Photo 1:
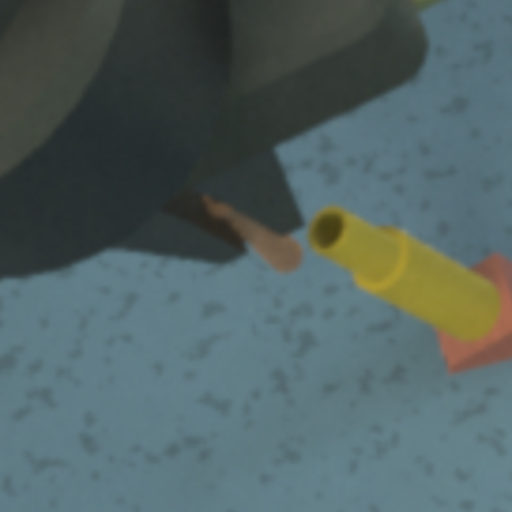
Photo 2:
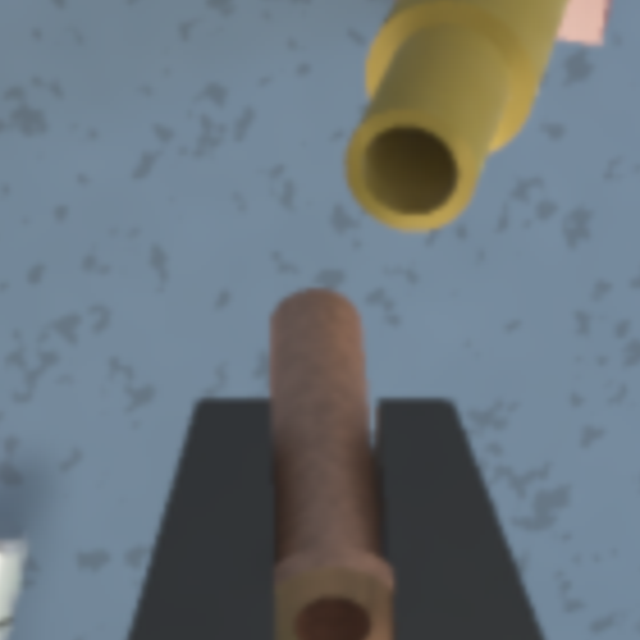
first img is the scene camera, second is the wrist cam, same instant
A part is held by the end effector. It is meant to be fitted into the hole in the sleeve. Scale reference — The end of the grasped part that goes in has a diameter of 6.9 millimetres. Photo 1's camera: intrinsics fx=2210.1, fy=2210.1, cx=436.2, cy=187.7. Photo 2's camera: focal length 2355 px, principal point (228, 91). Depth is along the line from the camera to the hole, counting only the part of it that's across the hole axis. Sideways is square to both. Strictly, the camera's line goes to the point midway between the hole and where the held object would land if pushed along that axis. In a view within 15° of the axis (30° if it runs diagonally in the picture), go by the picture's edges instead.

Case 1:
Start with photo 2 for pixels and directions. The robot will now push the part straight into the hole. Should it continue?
Not yet. Tilt the part's rear end 15 degrees to the left, pivoting on its leading end. Move the part 1.6 mm to the right and 9.1 mm nearer to the camera. Then guide it straight in.
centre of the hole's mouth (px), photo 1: (328, 230)
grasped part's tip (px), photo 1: (286, 256)
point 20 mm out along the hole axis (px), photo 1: (267, 196)
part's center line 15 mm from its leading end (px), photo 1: (258, 227)
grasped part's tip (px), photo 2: (315, 327)
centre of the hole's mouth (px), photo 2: (409, 170)
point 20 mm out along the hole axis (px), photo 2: (356, 291)
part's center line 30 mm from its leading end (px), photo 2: (331, 596)
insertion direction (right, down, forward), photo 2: [0.25, -0.38, 0.89]
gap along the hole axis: 11.5 mm
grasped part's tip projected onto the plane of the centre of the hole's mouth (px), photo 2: (347, 257)
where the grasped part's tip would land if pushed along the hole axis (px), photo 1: (321, 274)
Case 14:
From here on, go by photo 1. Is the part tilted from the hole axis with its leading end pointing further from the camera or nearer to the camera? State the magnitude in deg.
further, 12 degrees
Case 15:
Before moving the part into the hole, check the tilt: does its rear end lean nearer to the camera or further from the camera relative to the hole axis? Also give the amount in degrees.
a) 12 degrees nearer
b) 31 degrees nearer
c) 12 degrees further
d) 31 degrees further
a
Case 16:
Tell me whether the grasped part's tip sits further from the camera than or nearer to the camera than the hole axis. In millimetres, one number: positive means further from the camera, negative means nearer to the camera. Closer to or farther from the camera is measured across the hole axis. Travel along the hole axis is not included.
-3.9
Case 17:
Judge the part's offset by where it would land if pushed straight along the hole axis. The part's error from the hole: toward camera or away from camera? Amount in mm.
Toward camera, 3.9 mm.
